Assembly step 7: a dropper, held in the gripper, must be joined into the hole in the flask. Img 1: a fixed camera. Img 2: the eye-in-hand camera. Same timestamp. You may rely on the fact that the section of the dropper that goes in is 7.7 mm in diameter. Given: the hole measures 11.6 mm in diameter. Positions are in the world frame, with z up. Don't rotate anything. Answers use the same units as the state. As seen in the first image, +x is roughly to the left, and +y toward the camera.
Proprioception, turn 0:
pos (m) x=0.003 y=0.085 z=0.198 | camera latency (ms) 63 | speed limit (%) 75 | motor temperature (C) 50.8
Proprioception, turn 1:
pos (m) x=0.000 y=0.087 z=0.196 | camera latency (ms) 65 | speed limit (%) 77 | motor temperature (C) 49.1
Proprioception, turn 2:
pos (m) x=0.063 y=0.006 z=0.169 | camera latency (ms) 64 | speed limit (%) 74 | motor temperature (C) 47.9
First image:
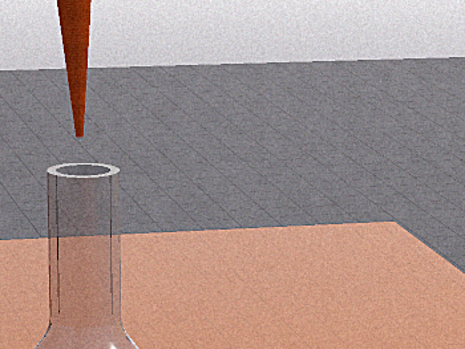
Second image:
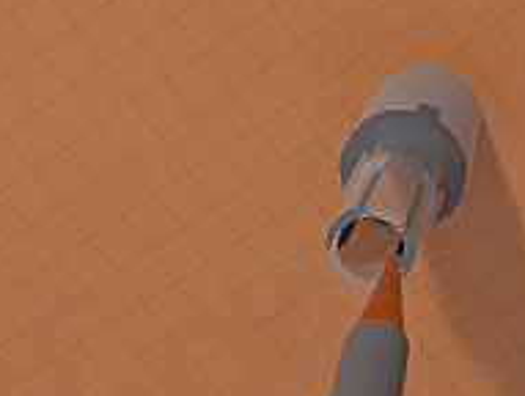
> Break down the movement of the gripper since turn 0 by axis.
x=0.060 y=-0.079 z=-0.029
